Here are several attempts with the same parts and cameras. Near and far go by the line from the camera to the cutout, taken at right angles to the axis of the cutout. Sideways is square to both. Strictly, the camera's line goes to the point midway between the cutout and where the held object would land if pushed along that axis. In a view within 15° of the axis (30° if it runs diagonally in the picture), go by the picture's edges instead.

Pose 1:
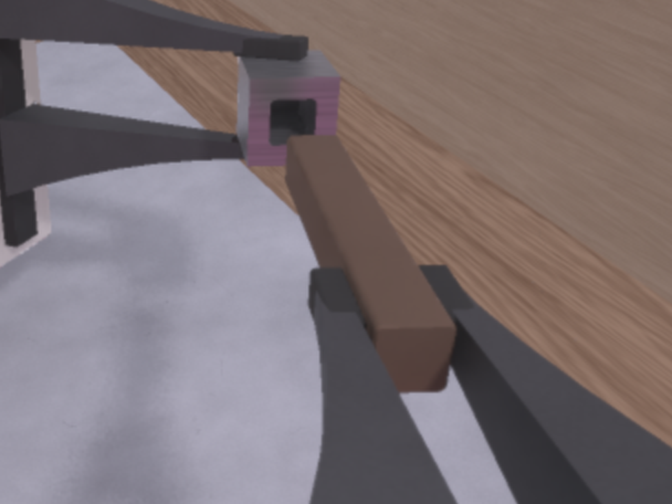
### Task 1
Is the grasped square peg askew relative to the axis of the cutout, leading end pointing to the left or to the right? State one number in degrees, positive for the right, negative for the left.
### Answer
0
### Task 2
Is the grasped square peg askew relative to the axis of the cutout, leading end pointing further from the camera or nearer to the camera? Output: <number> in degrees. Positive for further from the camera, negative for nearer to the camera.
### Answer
0
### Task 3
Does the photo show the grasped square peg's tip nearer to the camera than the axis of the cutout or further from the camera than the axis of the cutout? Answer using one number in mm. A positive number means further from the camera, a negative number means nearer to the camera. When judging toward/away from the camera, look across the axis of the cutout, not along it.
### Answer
0.0
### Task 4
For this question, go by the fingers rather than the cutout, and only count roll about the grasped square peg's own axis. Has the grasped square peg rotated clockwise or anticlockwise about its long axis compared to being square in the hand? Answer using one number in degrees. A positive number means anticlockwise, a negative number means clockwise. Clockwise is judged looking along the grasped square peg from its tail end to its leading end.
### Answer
0
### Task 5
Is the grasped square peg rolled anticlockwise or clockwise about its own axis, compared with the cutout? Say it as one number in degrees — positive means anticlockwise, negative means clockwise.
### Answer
0
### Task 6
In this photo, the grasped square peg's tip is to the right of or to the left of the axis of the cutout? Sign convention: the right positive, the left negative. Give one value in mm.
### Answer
0.0
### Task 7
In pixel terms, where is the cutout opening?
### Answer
[292, 122]
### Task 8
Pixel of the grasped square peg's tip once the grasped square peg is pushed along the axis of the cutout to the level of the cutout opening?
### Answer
[292, 122]

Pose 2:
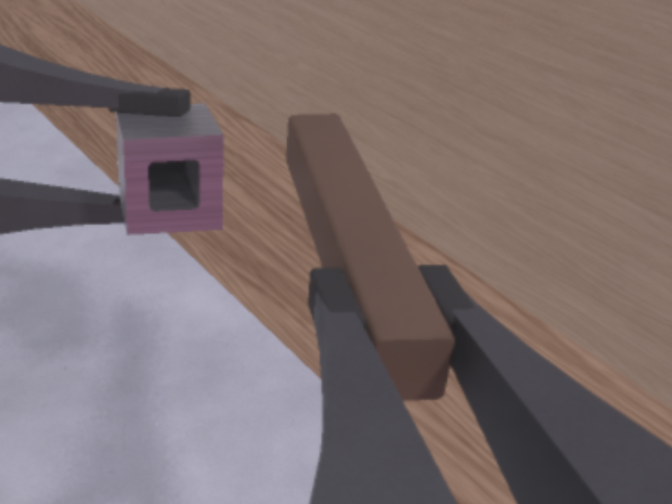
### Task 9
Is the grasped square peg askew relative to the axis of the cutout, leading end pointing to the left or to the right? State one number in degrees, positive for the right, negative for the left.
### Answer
7
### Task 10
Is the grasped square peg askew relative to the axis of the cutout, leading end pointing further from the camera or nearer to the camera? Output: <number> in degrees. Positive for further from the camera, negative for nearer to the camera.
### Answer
-3
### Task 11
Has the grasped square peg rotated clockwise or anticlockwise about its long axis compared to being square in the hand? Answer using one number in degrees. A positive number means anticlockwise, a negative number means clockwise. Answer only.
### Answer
0
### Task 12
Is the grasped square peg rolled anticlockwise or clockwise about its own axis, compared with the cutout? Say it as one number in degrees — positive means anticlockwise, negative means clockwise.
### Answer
0
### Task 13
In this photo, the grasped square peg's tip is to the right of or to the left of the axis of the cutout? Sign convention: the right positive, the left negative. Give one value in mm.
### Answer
32.0
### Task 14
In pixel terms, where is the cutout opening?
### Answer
[174, 185]
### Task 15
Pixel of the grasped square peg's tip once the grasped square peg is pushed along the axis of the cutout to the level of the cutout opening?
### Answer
[310, 136]

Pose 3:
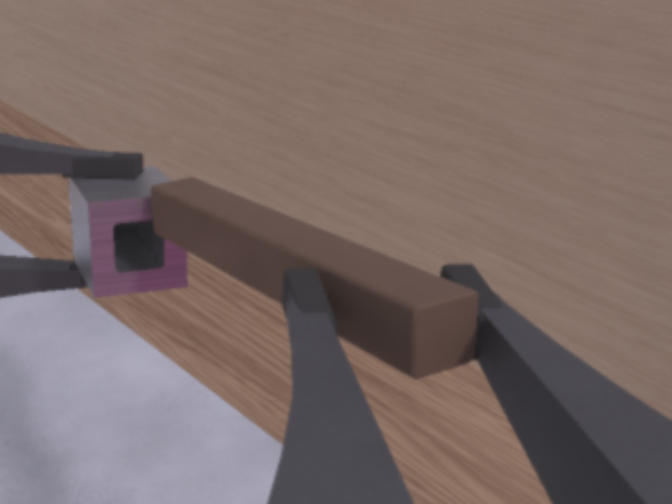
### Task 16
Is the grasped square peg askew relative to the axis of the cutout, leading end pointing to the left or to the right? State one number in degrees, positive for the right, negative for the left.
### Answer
-11
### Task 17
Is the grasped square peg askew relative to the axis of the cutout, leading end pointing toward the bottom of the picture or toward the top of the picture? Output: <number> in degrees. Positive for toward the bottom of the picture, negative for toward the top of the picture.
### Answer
1
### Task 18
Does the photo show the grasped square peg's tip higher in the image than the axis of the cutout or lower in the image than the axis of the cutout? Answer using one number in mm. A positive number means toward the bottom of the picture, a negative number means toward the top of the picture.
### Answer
-9.5
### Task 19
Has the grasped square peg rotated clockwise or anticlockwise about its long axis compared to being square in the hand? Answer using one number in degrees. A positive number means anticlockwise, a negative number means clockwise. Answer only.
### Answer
4
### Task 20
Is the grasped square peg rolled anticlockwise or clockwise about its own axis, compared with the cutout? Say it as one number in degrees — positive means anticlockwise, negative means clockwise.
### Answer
3
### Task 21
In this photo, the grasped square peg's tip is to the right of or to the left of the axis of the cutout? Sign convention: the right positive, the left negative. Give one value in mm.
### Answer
8.0
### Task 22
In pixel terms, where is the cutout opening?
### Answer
[139, 246]
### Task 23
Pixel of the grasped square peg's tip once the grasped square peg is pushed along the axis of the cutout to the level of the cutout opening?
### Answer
[173, 204]

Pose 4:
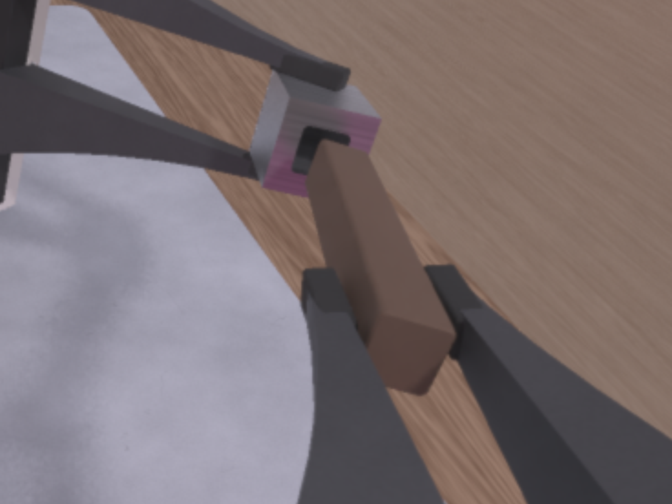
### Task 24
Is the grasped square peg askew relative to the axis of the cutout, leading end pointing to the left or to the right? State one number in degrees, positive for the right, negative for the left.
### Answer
3
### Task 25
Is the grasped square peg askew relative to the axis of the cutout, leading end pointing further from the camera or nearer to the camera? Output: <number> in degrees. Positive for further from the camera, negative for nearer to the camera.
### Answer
4
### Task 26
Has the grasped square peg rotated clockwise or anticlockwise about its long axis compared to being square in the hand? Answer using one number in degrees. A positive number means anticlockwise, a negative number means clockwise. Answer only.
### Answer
-17
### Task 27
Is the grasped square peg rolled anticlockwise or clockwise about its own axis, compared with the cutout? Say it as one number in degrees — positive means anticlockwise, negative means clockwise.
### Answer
-2
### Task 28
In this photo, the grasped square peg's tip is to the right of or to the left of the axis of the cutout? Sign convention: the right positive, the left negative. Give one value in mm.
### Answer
1.4
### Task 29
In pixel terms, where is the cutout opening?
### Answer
[320, 153]
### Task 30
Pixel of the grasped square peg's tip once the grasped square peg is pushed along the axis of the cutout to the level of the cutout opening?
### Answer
[327, 153]

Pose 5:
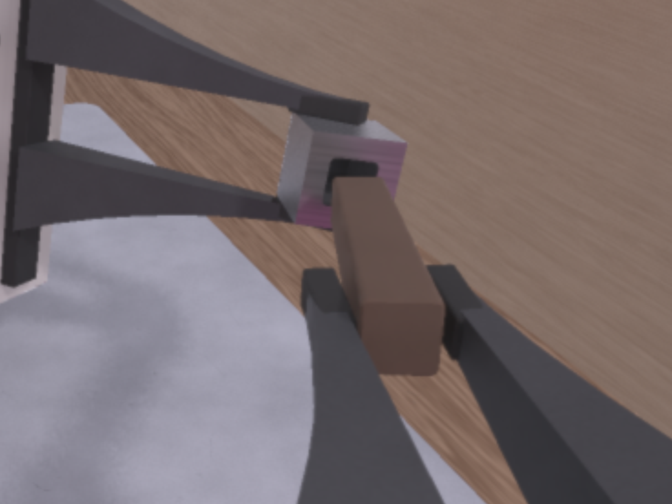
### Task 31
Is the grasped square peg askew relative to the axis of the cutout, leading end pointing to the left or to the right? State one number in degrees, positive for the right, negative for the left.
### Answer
9
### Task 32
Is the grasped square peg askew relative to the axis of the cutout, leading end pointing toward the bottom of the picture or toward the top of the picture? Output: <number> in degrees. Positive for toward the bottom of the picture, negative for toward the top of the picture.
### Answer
2
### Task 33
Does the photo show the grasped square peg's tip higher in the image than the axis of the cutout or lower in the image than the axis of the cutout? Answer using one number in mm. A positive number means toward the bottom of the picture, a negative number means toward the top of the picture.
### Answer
1.9
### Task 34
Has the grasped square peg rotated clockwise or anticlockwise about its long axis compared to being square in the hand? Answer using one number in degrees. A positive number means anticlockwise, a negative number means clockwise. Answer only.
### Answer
0
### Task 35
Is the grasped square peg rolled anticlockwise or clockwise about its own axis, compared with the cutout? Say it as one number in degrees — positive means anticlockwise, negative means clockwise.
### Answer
9
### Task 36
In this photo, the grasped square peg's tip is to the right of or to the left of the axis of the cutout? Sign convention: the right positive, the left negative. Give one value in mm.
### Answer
-0.3
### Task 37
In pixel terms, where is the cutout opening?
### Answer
[350, 184]
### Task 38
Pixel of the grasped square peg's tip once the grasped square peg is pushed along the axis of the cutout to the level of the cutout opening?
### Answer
[348, 192]
